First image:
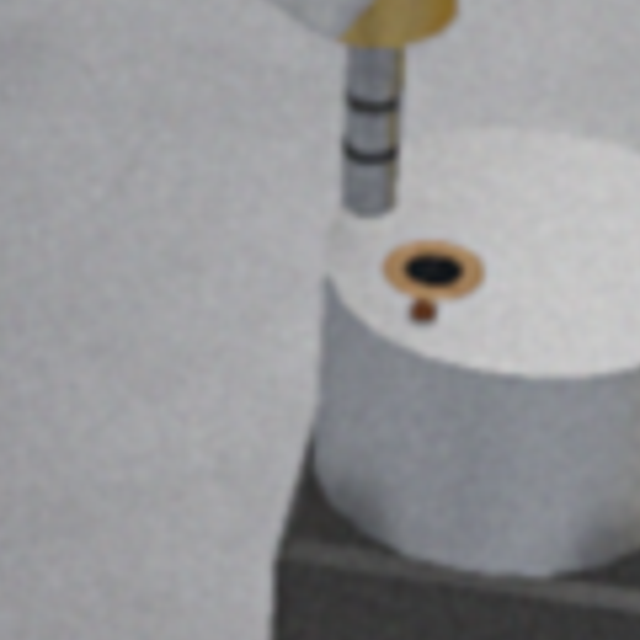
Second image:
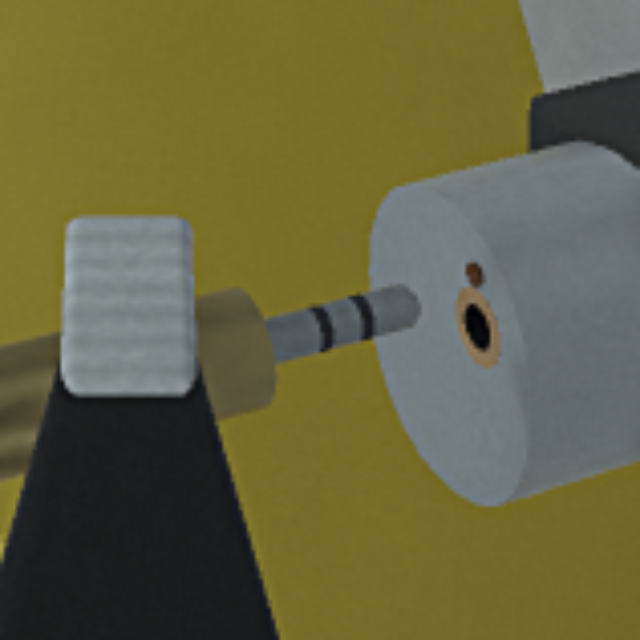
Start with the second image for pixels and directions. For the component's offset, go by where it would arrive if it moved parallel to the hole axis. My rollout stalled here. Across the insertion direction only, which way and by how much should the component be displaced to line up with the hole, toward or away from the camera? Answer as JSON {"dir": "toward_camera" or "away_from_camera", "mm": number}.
{"dir": "away_from_camera", "mm": 6.3}
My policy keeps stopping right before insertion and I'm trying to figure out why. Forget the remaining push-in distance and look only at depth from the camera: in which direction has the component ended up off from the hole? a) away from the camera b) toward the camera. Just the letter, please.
b
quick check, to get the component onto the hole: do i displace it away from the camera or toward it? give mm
away from the camera, 6.3 mm
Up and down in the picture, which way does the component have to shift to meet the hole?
Down
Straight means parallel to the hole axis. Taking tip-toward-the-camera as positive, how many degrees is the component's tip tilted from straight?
-2 degrees
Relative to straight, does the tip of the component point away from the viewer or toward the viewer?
away
